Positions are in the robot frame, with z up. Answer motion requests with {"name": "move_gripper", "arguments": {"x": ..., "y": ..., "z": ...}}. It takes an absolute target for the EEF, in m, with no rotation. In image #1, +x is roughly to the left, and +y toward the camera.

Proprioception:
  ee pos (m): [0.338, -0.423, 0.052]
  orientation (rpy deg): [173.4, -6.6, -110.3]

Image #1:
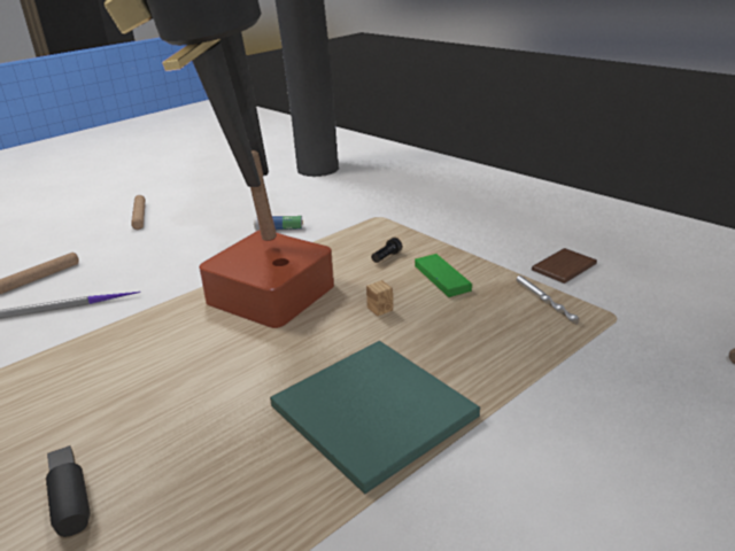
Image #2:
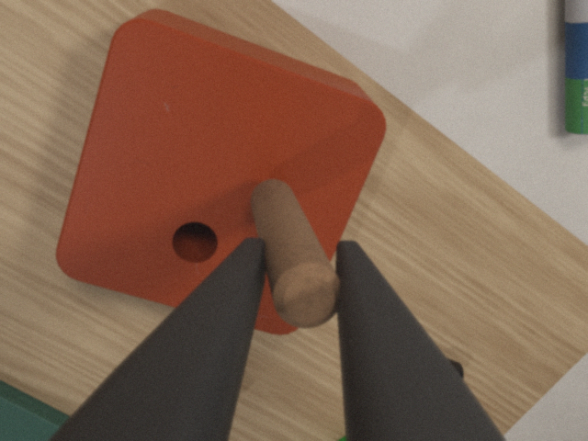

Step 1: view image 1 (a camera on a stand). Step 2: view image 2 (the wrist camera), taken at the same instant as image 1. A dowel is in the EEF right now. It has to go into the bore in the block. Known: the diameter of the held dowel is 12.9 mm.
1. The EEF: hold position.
{"name": "move_gripper", "arguments": {"x": 0.338, "y": -0.423, "z": 0.052}}
